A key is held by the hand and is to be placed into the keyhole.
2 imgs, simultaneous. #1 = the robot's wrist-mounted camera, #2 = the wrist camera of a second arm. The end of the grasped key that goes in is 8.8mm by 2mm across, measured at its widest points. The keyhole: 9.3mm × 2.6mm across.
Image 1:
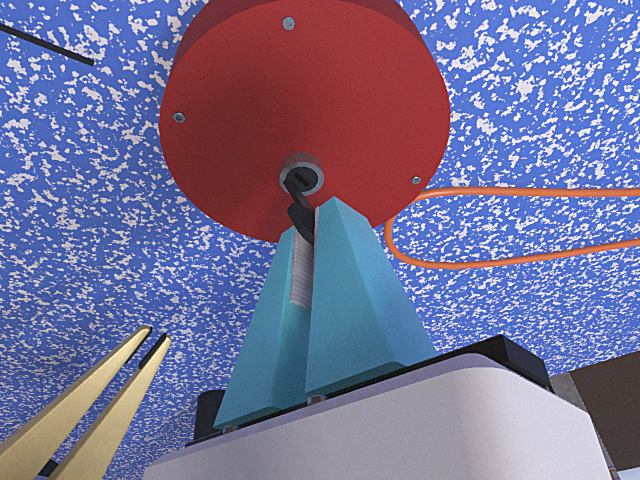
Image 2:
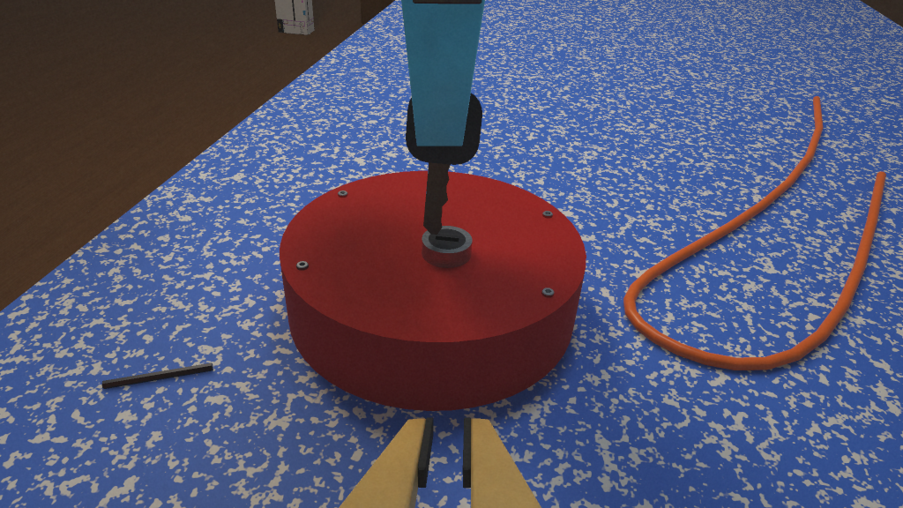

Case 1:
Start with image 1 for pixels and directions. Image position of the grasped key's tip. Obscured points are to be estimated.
[289, 182]
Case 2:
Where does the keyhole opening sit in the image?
[301, 179]
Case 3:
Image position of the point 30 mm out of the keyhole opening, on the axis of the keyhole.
[305, 228]
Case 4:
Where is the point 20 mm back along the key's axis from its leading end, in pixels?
[304, 204]
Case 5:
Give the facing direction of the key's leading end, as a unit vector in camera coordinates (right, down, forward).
[-0.35, -0.56, 0.76]
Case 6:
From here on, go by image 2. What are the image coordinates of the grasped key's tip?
[433, 233]
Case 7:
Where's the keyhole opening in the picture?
[447, 239]
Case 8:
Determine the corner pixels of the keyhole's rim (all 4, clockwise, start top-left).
[435, 236], [459, 238], [458, 242], [434, 239]
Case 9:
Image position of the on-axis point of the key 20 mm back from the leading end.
[438, 182]
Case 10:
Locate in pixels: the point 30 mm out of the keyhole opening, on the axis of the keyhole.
[450, 170]
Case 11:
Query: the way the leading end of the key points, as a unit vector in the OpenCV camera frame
[-0.10, 0.96, 0.26]
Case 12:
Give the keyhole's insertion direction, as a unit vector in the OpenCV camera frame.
[-0.04, 0.82, 0.57]
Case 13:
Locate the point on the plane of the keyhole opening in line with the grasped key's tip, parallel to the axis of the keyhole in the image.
[433, 241]
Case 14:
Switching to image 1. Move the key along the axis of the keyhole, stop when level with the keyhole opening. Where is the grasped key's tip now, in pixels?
[289, 176]
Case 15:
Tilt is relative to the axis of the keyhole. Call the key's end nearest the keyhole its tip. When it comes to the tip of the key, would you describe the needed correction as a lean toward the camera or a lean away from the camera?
Toward
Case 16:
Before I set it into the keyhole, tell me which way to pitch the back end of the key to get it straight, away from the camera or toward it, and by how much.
Away from the camera by 11.2°
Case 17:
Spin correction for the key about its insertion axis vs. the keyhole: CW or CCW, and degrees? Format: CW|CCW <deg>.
CW 9.8
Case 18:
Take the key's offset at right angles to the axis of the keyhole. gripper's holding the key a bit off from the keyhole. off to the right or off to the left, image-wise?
to the left
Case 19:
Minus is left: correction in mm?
5 mm
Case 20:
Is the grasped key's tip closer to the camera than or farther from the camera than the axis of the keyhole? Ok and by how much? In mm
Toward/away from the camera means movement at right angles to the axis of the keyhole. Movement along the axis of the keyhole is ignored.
2 mm closer
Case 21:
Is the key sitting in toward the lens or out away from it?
in
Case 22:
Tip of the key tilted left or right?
Left
